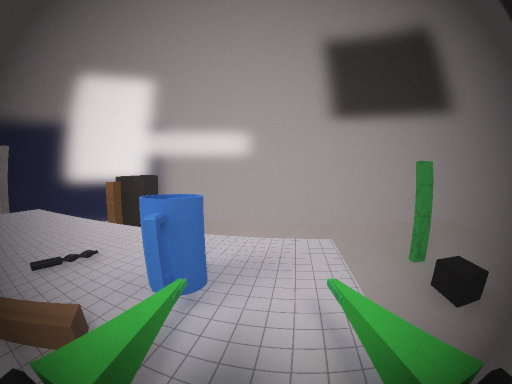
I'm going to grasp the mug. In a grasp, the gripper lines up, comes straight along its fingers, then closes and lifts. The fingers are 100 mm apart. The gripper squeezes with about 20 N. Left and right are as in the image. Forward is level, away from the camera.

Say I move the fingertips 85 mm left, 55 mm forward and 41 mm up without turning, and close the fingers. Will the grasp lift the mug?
Yes.

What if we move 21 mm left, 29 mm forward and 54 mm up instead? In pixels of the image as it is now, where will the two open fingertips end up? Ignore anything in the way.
[169, 203] and [293, 203]

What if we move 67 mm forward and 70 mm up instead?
[204, 181] and [308, 181]

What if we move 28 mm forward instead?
[197, 266] and [316, 266]

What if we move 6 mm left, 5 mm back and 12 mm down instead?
[179, 298] and [319, 300]
